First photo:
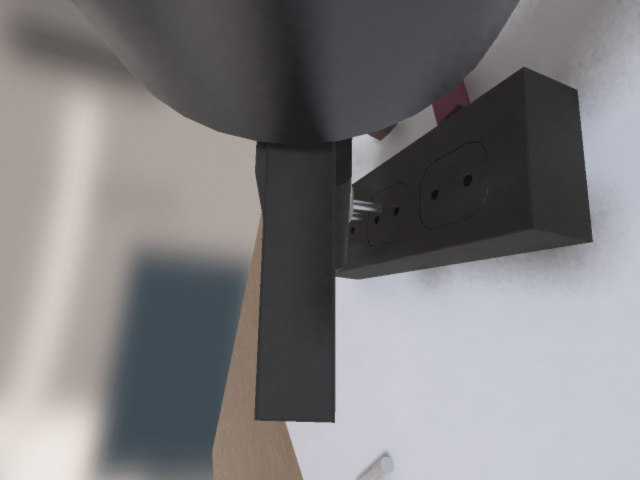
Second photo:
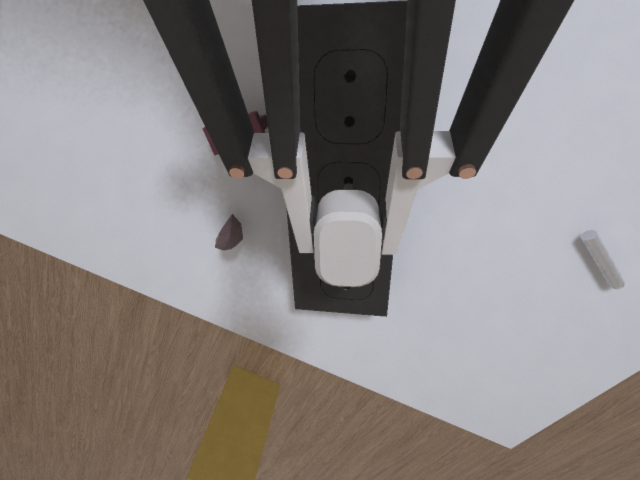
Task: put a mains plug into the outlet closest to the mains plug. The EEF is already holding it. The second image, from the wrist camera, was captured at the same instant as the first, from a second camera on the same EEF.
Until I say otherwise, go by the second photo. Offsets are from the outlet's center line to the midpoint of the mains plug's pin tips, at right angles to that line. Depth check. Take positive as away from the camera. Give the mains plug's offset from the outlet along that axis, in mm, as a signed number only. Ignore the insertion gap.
-1
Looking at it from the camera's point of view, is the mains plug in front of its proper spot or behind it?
front
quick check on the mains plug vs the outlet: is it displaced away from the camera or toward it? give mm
toward the camera, 1 mm
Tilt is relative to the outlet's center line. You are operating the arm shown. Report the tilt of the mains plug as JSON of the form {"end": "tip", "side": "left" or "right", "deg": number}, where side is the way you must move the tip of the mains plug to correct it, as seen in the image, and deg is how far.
{"end": "tip", "side": "right", "deg": 4}
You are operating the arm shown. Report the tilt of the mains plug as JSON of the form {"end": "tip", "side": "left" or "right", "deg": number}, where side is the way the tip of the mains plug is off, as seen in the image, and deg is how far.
{"end": "tip", "side": "left", "deg": 4}
